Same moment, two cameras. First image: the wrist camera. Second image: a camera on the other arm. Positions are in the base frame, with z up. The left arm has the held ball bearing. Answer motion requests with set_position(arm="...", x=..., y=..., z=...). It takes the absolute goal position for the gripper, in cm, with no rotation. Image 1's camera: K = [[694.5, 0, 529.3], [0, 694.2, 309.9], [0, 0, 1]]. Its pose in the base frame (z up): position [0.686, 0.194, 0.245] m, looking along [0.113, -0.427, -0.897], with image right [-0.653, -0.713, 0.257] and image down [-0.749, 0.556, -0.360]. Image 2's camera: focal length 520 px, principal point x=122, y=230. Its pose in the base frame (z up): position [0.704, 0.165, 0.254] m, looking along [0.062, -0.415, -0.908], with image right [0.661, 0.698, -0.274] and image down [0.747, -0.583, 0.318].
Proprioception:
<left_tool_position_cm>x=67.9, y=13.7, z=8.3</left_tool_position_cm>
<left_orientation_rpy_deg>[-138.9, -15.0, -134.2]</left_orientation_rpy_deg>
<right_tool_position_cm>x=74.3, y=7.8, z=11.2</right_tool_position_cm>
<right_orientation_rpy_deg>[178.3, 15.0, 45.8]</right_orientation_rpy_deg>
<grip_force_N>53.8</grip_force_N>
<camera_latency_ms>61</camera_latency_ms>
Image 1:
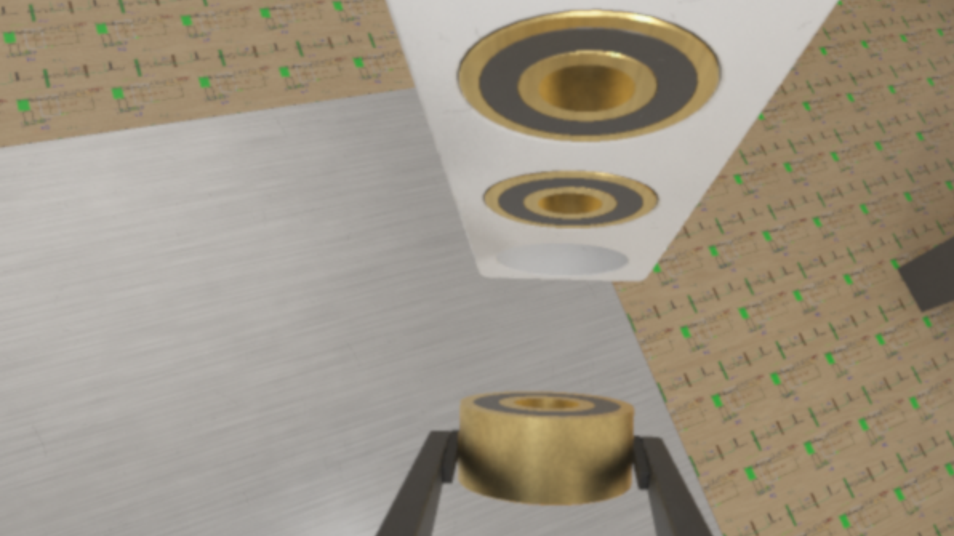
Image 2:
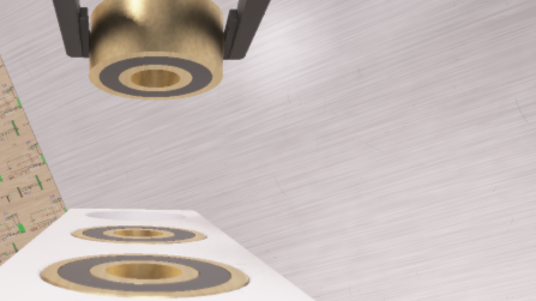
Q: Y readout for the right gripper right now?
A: 7.8 cm
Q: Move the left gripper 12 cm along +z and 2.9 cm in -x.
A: set_position(arm="left", x=65.0, y=13.7, z=20.3)
